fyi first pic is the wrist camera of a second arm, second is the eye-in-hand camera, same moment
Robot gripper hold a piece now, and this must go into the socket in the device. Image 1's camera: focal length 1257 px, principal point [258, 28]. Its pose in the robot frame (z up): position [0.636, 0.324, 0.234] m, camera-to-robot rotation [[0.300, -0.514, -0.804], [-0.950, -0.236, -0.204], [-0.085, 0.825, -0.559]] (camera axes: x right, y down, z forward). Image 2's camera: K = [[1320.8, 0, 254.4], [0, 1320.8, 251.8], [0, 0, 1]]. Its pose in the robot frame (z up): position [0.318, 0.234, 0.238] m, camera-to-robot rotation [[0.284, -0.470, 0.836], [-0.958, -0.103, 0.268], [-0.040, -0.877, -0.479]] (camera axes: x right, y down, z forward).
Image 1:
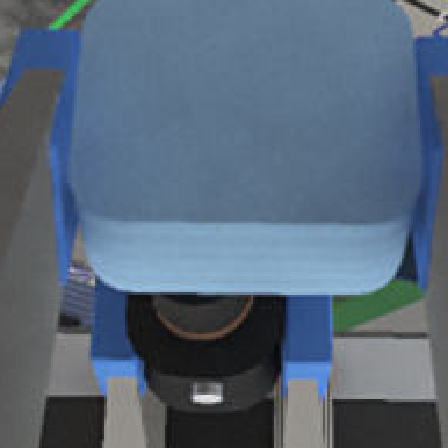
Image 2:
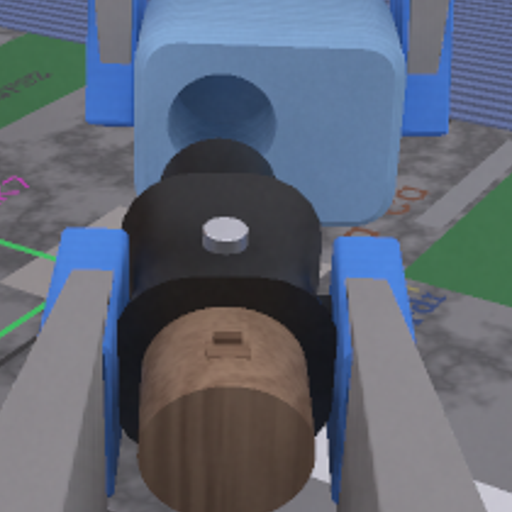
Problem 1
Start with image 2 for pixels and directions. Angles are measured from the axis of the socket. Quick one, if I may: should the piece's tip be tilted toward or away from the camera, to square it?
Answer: Away
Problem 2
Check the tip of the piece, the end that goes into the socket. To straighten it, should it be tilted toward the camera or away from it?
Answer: Away from it
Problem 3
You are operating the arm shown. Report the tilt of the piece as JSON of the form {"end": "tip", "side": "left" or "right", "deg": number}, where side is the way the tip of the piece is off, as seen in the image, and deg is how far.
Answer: {"end": "tip", "side": "left", "deg": 2}
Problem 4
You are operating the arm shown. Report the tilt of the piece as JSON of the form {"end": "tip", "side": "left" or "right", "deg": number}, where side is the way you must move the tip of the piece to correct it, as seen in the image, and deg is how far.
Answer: {"end": "tip", "side": "right", "deg": 2}
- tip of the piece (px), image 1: [196, 255]
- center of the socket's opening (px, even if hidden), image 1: [192, 193]
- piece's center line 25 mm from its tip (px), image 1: [206, 308]
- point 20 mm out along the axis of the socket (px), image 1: [196, 254]
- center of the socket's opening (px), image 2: [221, 125]
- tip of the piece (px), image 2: [218, 187]
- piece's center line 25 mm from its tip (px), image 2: [221, 292]
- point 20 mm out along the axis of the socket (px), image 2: [218, 185]
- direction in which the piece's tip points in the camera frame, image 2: [-0.04, -0.54, 0.84]
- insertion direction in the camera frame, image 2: [0.00, -0.49, 0.87]
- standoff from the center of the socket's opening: 20.5 mm
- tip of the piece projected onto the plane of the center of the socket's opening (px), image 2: [221, 126]
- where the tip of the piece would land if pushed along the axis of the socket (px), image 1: [192, 192]
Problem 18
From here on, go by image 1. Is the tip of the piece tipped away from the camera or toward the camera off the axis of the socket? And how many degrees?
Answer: 3° toward
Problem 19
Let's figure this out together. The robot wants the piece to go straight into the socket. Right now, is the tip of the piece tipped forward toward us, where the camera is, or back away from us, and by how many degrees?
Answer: Forward toward us, 3 degrees.
